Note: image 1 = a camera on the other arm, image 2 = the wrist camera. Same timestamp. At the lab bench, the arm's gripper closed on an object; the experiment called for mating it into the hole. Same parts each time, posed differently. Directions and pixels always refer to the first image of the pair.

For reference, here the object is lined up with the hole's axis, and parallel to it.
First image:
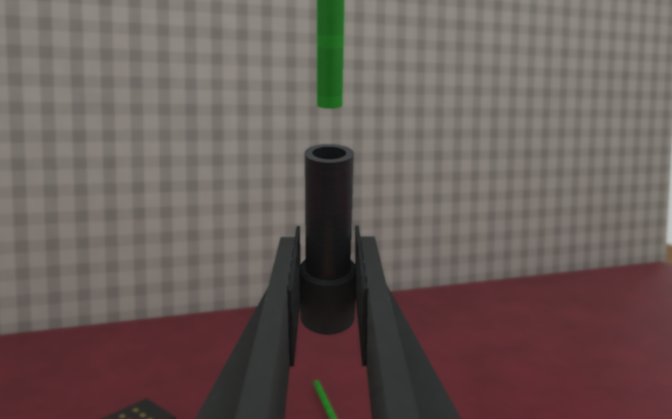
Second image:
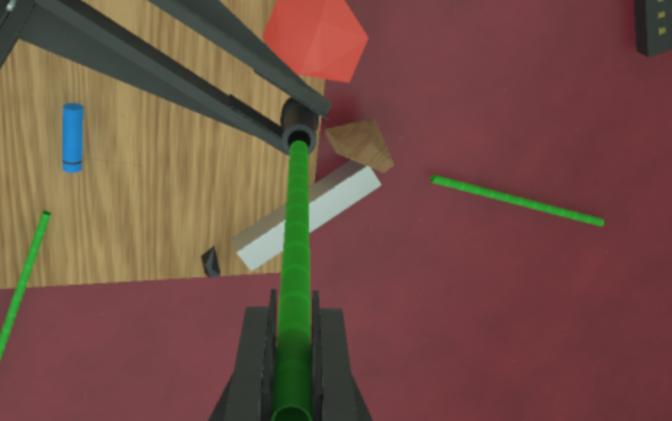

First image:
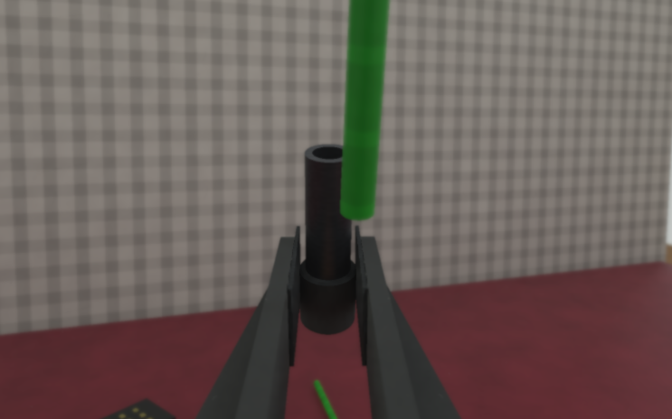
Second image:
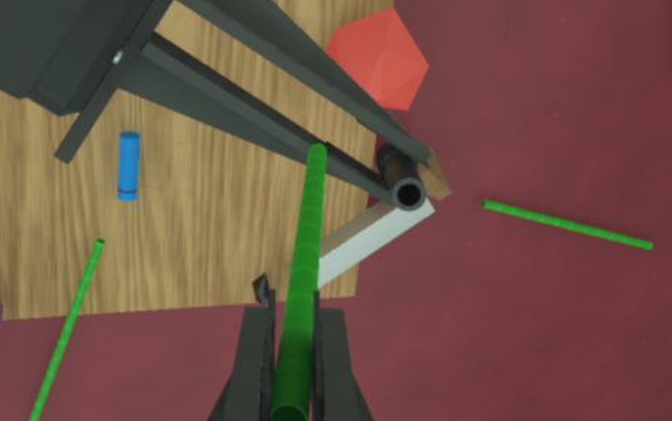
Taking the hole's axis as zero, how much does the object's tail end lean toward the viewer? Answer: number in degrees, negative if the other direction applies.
2.1
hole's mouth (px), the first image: (329, 152)
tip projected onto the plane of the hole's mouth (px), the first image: (356, 225)
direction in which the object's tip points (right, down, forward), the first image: [-0.03, 0.91, 0.41]
